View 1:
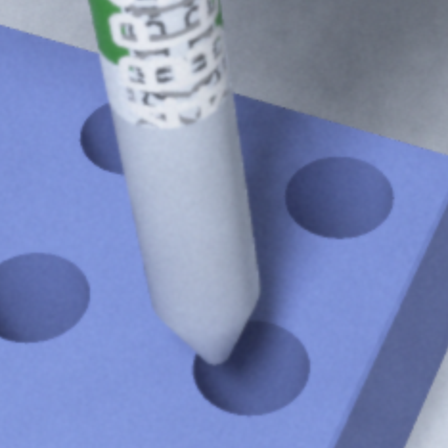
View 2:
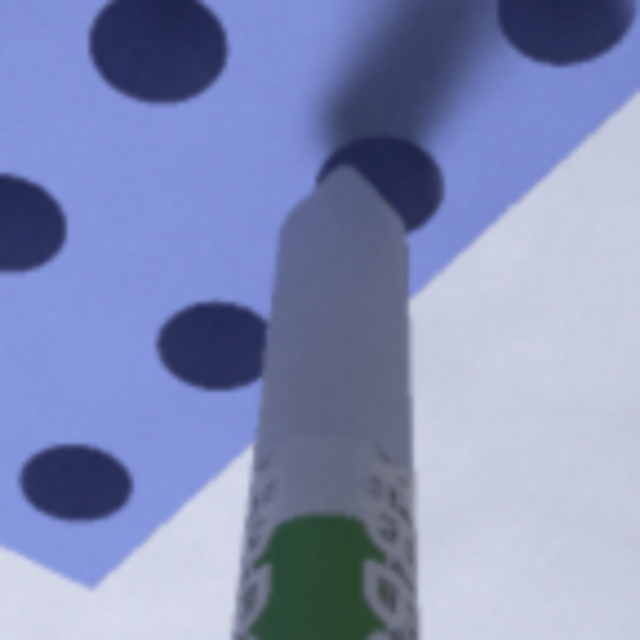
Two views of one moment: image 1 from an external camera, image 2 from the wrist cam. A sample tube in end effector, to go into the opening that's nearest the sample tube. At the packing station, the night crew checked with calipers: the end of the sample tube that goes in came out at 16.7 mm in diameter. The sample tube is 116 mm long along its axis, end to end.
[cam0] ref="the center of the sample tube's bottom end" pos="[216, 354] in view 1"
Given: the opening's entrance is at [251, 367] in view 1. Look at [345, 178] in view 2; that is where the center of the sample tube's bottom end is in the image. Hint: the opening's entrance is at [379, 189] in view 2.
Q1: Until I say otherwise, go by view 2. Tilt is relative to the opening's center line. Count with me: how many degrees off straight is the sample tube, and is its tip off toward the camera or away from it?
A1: 4 degrees, away from the camera.
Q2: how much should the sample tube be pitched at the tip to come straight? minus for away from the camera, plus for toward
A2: +4°
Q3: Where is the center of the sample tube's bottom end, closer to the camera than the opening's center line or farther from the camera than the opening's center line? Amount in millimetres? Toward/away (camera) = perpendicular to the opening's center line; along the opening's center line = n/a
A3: 3 mm closer
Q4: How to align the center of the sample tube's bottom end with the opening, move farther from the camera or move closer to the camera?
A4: Farther
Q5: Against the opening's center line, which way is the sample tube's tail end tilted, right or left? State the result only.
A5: Left
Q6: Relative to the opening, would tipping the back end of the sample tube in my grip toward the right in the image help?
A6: Yes
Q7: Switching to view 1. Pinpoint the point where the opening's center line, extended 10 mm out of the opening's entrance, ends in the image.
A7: [249, 329]
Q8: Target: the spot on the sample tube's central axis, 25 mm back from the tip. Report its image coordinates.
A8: [197, 246]
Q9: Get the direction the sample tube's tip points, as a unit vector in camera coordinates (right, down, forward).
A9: [0.04, 0.68, 0.74]
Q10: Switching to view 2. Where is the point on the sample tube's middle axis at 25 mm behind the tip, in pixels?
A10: [340, 293]
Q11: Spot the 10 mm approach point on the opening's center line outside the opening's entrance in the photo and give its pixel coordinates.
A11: [383, 236]
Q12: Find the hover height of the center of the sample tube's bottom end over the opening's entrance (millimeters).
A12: 1
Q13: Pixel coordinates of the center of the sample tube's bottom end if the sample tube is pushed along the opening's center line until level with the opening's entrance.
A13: [345, 172]
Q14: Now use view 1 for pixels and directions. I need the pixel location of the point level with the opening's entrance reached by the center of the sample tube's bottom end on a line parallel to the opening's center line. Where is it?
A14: [216, 359]
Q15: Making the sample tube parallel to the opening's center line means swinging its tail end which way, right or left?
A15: Right
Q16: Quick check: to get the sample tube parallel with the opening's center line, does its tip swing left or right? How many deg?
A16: 4° left
